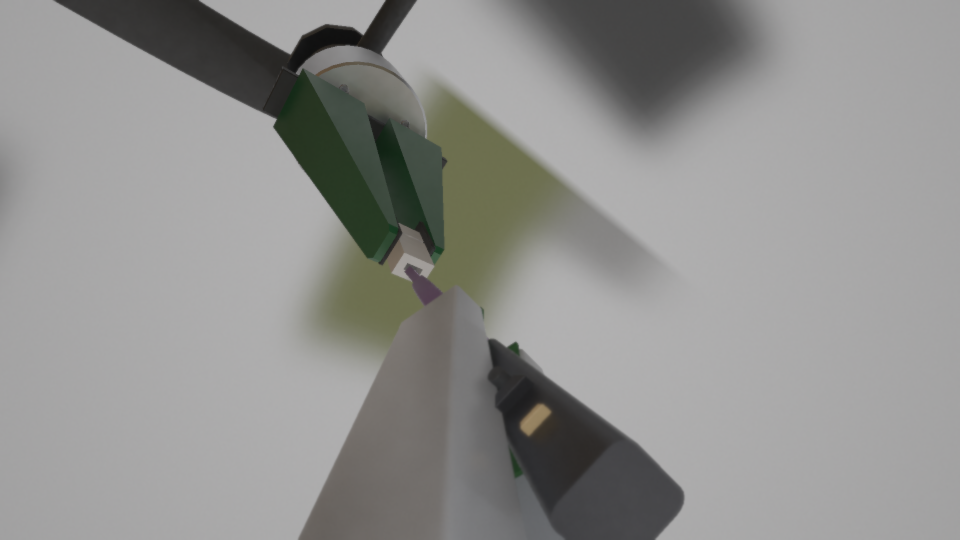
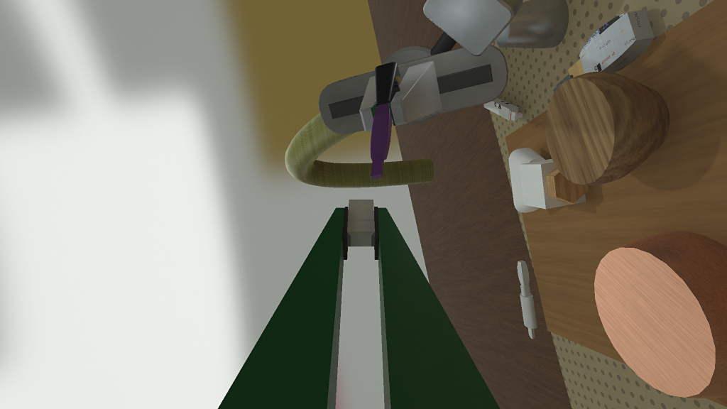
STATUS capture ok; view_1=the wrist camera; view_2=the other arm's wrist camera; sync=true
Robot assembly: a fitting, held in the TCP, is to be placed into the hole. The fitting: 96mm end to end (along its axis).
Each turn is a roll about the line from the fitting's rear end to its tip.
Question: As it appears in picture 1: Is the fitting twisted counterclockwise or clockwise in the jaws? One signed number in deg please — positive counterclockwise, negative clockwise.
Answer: 0
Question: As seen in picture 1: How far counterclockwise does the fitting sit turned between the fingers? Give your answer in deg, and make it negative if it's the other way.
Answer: 0
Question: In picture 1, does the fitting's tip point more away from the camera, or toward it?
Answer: away
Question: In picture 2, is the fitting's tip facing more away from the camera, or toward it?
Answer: toward
